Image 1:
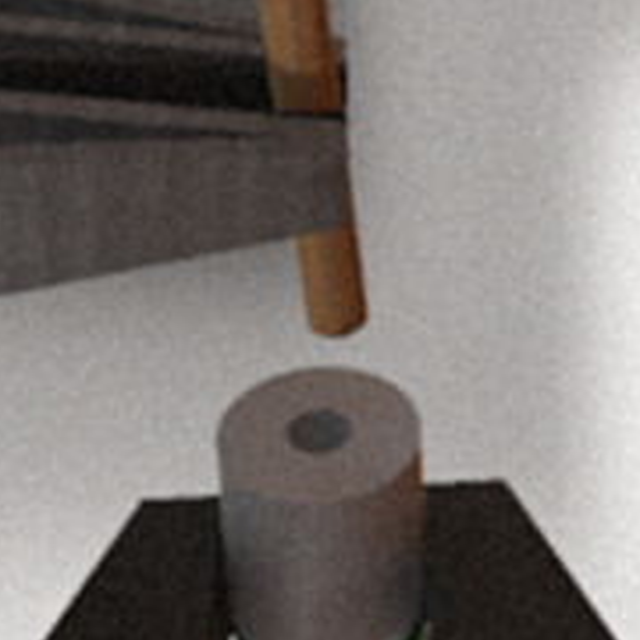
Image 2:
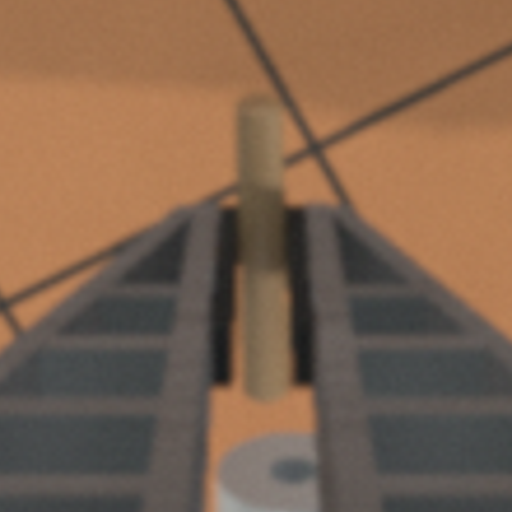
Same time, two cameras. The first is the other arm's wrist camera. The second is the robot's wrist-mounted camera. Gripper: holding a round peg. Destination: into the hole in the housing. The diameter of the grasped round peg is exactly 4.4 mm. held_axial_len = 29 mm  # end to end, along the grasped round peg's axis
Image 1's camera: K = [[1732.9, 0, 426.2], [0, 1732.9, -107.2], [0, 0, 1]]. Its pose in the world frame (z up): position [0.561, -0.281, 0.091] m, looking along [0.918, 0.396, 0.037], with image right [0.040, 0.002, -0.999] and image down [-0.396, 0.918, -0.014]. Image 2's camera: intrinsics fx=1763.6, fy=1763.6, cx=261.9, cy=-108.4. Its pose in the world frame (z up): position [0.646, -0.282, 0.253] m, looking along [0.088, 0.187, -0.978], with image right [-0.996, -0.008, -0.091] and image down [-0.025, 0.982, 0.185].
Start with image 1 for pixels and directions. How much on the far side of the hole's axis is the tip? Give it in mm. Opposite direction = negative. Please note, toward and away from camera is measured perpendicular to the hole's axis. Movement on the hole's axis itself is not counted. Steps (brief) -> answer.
Image 1: tip at (338, 324), hole at (318, 431)
Image 2: tip at (265, 393), hole at (293, 470)
Let g be the gap along the axis, d the offset away from image 1's camera, and s the offset to the right in image 1
s ≈ 1.8 mm
In image 1 it looks 6.9 mm out along the axis: 0.77 g + 0.63 d - 0.01 s = 6.9
In image 2 it looks -2.5 mm across the axis (right is positive): -1.0 d - 0.05 s = -2.5
Solving: g = 7.0 mm, d = 2.4 mm
Final answer: 2.4
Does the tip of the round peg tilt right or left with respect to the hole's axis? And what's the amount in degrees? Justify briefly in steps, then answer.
Tip at (338, 324)
20 mm back along its center line: (302, 67)
If it were straight, that would be at (325, 67)
The difference has a component of 22.5 px left
At about 15.51 px/mm, that's 22.5 / 15.51 = 1.5 mm
Its tail end leans asin(1.5 / 20) = 4° that way, so its tip points right
Final answer: Right, 4°
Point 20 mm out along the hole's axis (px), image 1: (304, 182)
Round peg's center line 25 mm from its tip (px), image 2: (259, 144)
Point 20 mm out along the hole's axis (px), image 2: (291, 268)
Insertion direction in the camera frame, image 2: [0.01, 0.98, 0.21]
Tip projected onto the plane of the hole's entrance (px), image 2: (266, 461)
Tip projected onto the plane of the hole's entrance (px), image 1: (342, 406)
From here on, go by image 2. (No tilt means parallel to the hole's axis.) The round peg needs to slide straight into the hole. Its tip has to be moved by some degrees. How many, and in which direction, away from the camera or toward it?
4 degrees, toward the camera.
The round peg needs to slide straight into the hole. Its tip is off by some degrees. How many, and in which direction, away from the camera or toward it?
4 degrees, away from the camera.
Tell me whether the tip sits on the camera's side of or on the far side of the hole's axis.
Far side
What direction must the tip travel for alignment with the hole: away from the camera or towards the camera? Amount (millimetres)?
Towards, 1.7 mm
